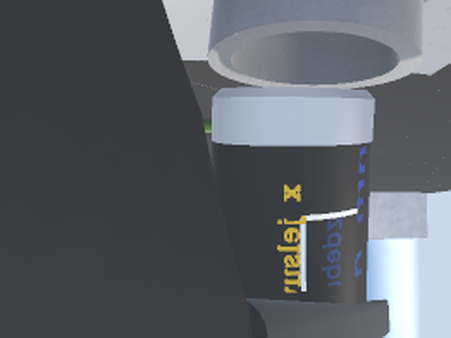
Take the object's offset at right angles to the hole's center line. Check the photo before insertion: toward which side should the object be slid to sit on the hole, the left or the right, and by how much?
The right, 4.7 mm
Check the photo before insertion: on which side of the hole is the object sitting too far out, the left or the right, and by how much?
The left, 4.7 mm
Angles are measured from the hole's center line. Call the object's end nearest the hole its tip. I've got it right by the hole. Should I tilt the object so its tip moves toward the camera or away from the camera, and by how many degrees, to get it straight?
Tip away from the camera, 15°
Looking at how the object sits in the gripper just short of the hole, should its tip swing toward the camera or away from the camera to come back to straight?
Its tip should swing 15° away from the camera.
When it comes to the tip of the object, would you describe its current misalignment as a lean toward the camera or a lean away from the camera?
Toward
